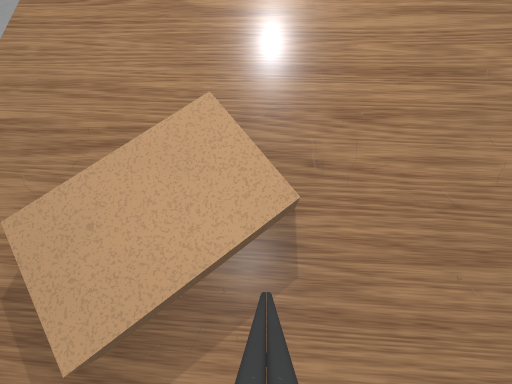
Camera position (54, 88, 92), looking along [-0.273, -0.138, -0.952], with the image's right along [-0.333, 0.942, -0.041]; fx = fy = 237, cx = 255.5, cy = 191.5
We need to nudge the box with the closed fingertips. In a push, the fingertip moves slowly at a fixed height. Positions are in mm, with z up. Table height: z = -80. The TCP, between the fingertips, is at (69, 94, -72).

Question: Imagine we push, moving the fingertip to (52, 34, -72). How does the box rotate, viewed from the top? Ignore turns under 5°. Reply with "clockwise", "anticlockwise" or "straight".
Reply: straight
